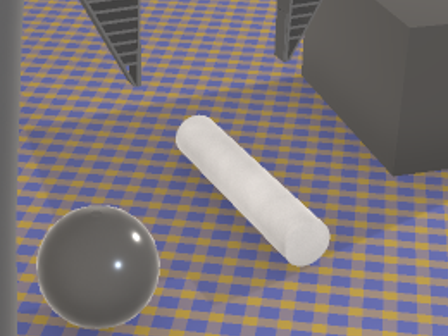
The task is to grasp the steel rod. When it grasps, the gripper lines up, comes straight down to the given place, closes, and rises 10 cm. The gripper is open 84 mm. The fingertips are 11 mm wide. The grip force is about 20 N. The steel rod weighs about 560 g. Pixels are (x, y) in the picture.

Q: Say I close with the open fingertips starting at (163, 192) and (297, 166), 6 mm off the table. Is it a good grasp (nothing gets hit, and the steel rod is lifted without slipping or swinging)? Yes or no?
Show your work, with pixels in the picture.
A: Way in: clear.
The fingers overlap it by 20 mm from their tips.
Width at the pads: 26 mm
Once gripped, the pads press on it head-on.
Weight: about 560 g
Center of mass: (246, 184), 20 mm horizontally from the middle of where it's gripped
The pads can hold that.
Answer: Yes
